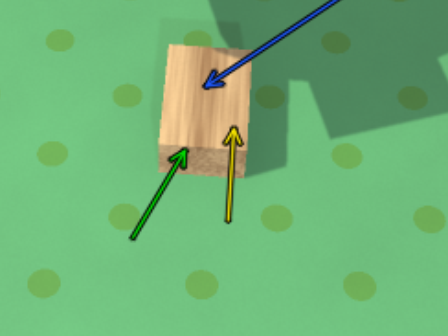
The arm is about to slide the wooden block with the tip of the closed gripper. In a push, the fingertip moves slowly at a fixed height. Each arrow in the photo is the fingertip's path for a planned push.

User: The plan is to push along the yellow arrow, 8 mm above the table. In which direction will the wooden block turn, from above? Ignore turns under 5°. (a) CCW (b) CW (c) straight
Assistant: a

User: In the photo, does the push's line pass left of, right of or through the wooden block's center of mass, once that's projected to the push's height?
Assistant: Right of it

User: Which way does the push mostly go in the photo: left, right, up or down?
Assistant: up
